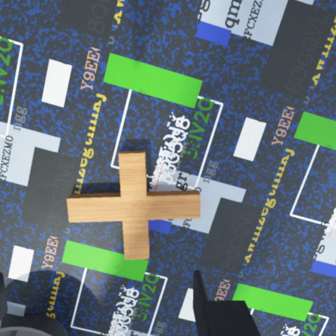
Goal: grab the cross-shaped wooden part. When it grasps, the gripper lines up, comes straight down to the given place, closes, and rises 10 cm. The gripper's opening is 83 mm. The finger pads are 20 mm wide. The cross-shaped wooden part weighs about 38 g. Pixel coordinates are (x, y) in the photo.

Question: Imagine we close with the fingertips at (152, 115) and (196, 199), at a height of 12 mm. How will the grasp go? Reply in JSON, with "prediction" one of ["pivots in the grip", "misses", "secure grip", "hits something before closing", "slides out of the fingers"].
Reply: {"prediction": "hits something before closing"}
